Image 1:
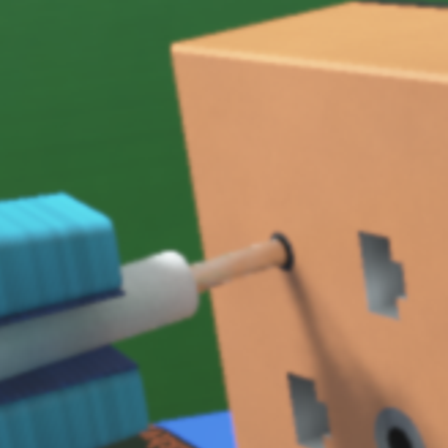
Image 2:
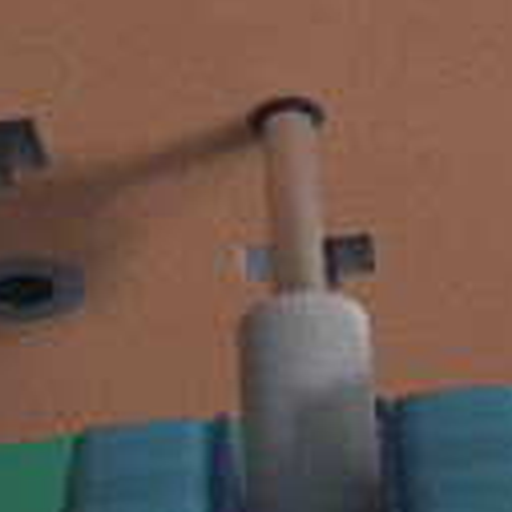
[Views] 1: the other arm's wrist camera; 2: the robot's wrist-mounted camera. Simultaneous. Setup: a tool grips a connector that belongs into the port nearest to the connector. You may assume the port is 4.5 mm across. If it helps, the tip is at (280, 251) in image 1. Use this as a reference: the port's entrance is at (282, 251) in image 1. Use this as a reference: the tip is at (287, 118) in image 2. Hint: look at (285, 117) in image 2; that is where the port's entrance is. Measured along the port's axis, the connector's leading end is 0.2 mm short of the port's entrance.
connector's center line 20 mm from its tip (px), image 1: (166, 288)
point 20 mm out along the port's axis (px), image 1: (167, 288)
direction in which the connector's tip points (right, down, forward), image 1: [0.75, -0.32, 0.58]
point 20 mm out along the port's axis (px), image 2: (301, 349)
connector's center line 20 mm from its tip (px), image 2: (303, 350)
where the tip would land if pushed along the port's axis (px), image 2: (287, 117)
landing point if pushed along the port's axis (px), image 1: (281, 251)

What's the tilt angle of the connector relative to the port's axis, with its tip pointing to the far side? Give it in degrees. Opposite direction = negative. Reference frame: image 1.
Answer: 0
